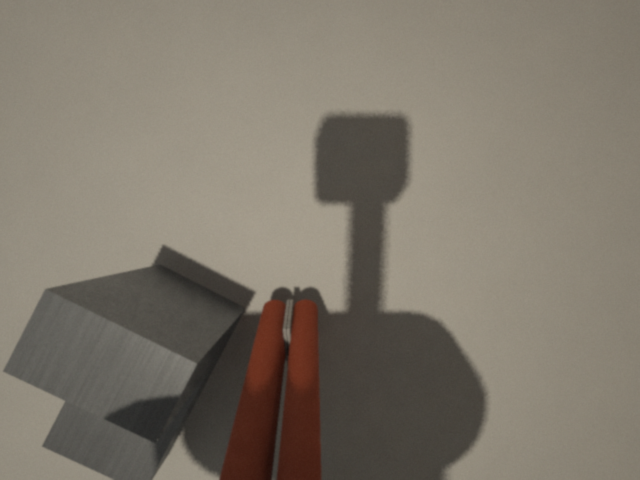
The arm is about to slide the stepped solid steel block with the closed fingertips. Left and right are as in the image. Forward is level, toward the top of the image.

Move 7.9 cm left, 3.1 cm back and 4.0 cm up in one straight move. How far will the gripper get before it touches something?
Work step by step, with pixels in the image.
Path of the gripper's tip: [291, 317] to [9, 474]
Height above the table: 0.9 cm to 4.8 cm
After 1.3 cm, a finger hits the stepped solid steel block at [233, 321].
Answer: About 1.3 cm
